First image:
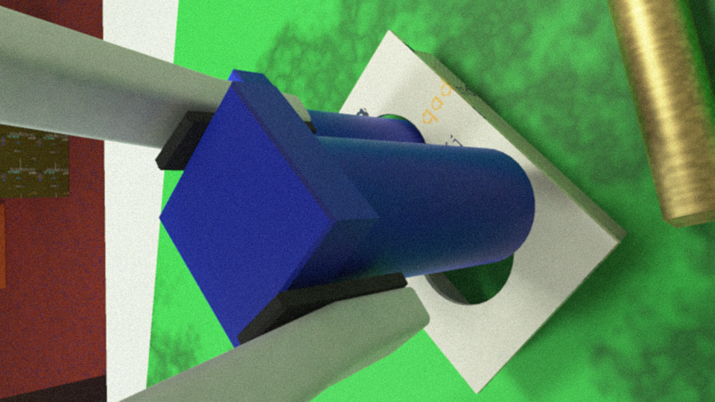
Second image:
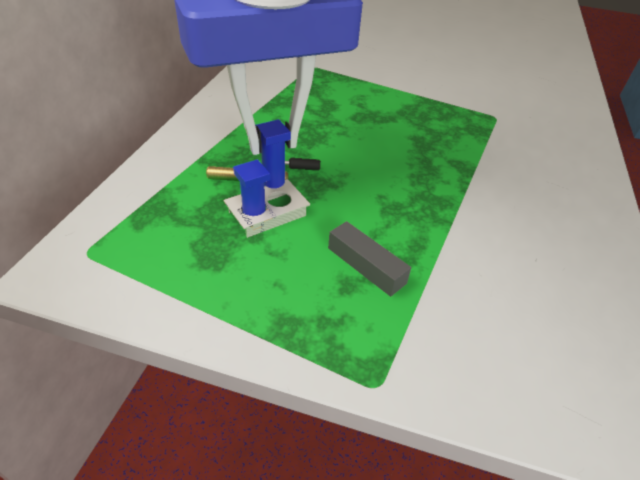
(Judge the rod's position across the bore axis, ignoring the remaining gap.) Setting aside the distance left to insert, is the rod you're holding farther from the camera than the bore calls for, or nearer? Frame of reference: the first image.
Nearer

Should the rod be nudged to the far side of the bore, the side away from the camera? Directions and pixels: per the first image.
Yes

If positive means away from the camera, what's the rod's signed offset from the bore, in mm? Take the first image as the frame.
-13.5 mm

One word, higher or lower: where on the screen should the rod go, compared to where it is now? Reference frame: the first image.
lower
